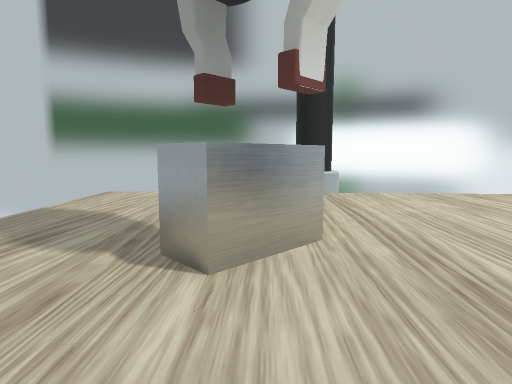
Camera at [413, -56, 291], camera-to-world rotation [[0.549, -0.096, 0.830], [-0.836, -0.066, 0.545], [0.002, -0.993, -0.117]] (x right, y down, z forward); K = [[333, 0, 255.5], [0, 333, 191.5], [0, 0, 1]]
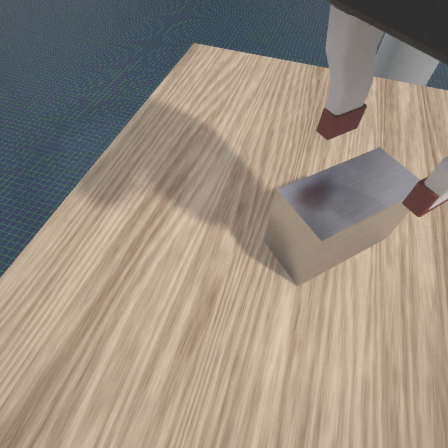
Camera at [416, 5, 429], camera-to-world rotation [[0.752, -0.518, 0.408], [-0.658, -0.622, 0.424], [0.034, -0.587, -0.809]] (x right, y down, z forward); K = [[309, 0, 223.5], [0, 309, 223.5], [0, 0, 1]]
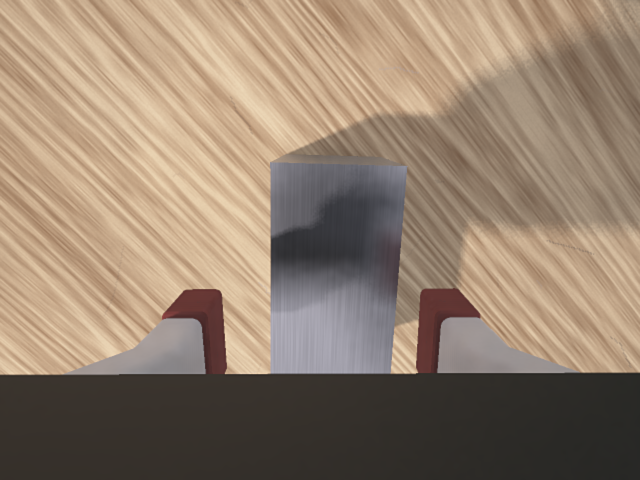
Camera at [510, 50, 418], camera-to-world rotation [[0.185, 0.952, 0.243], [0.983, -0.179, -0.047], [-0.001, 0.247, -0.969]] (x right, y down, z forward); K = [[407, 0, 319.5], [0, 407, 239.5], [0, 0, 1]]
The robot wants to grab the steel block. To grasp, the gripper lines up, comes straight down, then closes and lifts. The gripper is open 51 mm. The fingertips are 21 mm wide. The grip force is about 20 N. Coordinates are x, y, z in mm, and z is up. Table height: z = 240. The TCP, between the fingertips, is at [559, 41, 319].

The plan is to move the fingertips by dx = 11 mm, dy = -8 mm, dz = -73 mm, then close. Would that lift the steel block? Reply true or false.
false

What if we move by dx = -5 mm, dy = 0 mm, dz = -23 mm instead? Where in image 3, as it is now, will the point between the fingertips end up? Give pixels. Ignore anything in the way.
[318, 283]

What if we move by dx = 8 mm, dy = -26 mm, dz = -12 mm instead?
[242, 351]
